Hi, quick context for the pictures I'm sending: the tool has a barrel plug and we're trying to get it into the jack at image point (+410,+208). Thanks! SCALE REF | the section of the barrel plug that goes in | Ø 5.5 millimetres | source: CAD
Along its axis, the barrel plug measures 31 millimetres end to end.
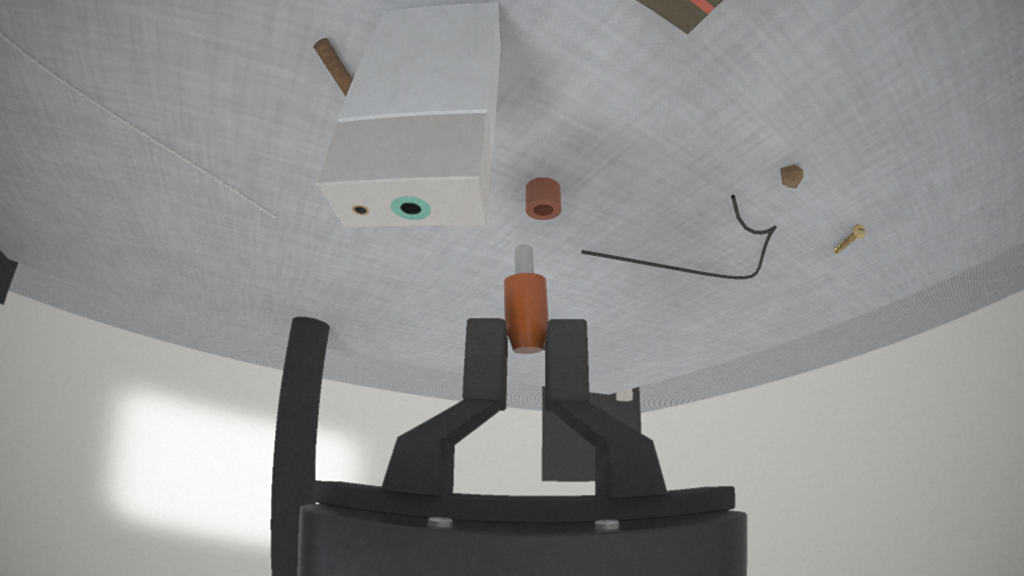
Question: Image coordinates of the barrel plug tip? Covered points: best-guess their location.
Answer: [523, 247]

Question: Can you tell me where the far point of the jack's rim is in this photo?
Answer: [411, 214]

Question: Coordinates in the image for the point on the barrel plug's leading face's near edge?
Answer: [524, 244]

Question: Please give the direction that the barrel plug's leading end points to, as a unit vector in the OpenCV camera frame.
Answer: [-0.03, -0.93, 0.38]

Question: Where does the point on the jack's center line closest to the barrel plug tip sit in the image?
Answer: [407, 225]

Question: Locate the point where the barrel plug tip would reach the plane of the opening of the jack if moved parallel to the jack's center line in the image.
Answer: [523, 231]

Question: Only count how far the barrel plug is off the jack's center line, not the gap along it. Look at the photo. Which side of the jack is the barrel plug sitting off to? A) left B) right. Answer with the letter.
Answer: B

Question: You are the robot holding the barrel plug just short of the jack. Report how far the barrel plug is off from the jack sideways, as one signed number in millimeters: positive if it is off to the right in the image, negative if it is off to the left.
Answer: +34 mm

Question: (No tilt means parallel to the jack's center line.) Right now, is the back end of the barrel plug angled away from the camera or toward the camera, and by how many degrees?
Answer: Away from the camera, 2 degrees

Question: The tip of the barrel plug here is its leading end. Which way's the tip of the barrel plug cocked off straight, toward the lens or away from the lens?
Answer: Toward

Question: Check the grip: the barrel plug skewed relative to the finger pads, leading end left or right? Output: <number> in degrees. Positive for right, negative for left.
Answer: -3

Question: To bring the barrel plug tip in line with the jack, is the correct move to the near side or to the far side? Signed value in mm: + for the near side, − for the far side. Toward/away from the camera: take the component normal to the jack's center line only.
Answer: 7

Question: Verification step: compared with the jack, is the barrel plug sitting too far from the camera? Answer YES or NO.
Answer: YES

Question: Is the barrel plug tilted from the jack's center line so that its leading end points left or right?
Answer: Left

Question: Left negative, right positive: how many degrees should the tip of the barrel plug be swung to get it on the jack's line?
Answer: 3°
